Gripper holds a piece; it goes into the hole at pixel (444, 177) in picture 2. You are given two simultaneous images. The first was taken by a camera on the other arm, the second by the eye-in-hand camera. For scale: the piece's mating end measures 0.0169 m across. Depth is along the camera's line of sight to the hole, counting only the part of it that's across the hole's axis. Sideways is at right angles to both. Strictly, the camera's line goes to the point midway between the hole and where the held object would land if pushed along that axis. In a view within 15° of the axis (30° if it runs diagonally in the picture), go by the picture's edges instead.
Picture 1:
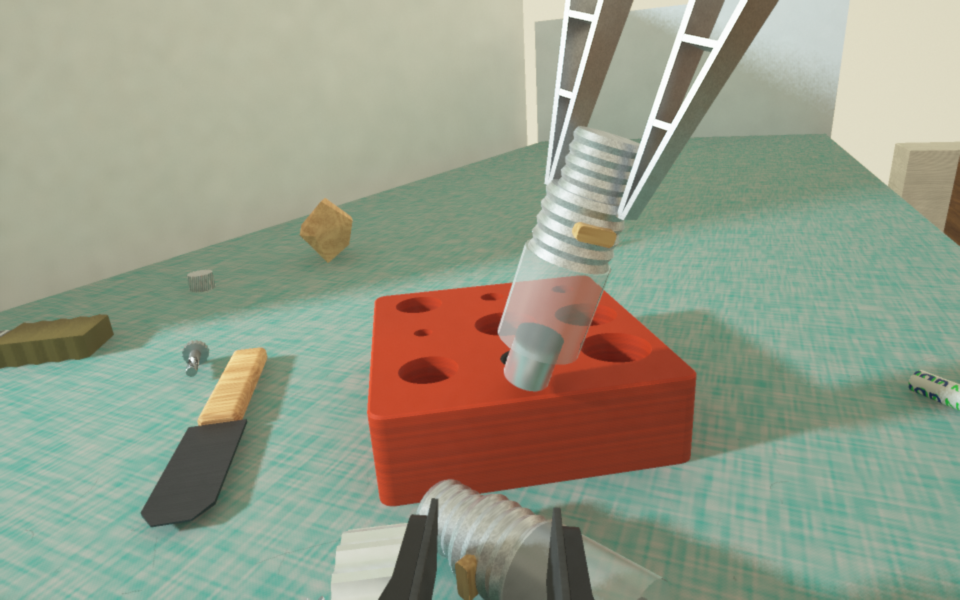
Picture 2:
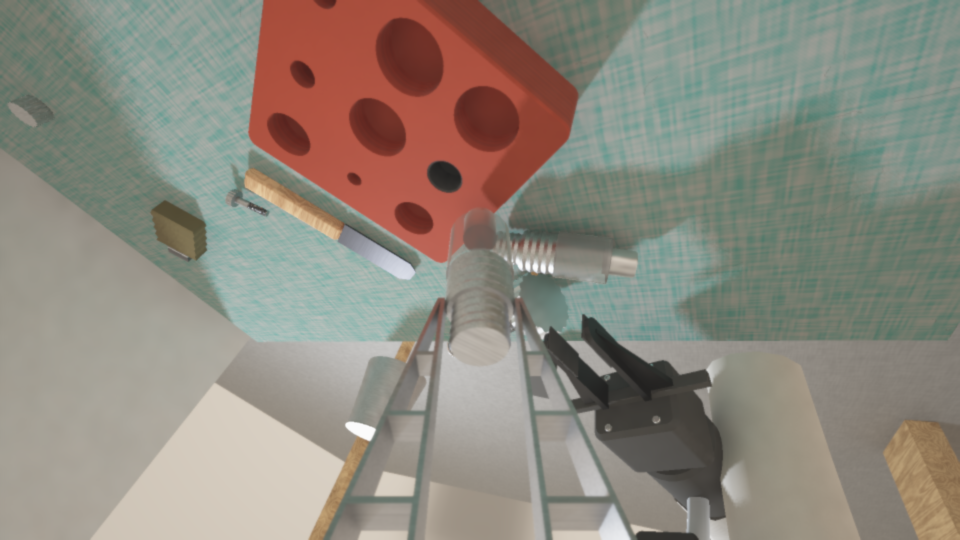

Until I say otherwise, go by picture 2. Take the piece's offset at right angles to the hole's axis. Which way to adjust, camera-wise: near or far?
Near.
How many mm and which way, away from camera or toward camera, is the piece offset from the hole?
10.4 mm away from the camera.
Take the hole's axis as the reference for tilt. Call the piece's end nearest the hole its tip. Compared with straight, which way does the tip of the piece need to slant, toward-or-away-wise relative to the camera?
Toward the camera
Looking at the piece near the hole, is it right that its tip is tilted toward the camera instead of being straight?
No
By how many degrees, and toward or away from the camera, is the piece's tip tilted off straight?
16 degrees, away from the camera.
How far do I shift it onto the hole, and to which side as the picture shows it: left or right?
26.6 mm to the left
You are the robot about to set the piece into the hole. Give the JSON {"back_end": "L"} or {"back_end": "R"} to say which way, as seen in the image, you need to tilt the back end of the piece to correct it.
{"back_end": "L"}
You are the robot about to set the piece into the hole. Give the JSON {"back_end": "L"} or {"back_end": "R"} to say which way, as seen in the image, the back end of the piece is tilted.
{"back_end": "R"}
